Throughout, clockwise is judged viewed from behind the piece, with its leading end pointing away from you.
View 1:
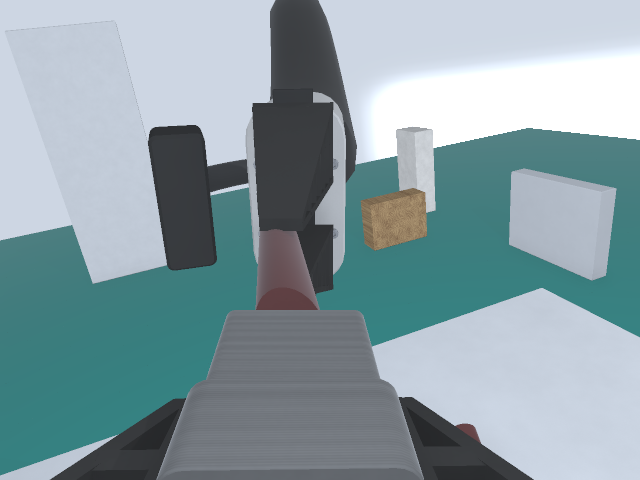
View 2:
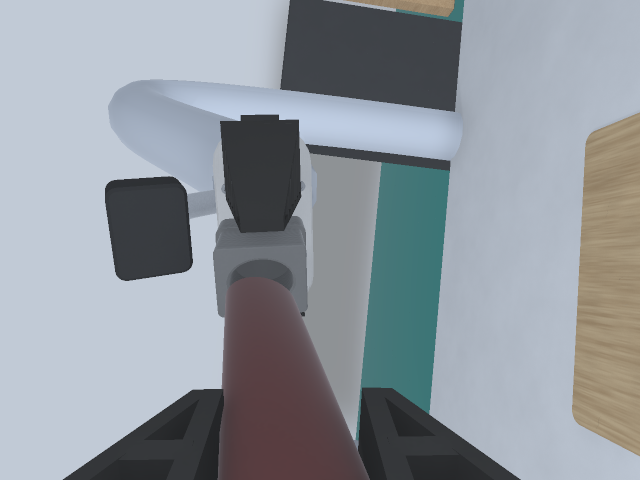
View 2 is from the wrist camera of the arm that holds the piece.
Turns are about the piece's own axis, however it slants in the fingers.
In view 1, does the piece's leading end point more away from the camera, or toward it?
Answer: toward
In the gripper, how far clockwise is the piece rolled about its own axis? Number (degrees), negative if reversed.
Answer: 22
